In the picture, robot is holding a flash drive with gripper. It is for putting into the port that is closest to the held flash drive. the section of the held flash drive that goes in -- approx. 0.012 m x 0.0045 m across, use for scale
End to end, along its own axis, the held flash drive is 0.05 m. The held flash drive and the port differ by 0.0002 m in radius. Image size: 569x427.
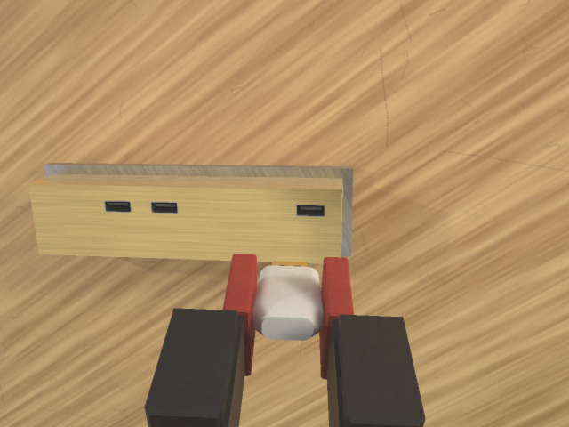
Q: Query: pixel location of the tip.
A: (289, 267)
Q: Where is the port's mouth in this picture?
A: (310, 210)
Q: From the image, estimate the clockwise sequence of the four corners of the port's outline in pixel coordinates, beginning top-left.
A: (296, 205), (324, 205), (324, 216), (296, 215)
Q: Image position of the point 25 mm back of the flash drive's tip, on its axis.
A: (288, 292)
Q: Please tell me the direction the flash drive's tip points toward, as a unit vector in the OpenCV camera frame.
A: [0.02, -0.20, 0.98]
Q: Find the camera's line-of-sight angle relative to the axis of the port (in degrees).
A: 16.8°
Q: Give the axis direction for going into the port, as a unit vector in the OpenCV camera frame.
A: [0.12, -0.28, 0.95]
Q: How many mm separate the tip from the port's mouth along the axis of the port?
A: 62.7 mm
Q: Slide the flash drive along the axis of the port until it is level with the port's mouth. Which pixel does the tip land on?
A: (305, 214)
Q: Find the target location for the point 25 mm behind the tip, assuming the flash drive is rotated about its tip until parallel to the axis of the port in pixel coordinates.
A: (280, 299)
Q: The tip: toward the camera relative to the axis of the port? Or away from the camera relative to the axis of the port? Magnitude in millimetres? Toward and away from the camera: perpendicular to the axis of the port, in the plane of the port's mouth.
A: away, 2.6 mm
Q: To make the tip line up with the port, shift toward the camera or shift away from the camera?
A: toward
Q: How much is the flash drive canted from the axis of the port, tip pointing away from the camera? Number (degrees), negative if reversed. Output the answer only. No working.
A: 6.2
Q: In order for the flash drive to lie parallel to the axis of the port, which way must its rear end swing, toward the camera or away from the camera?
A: away
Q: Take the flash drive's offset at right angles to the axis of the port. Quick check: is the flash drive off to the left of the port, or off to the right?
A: It's off to the left.
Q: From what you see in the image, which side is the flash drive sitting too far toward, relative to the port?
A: The left
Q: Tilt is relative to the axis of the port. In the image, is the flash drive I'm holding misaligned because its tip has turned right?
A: No
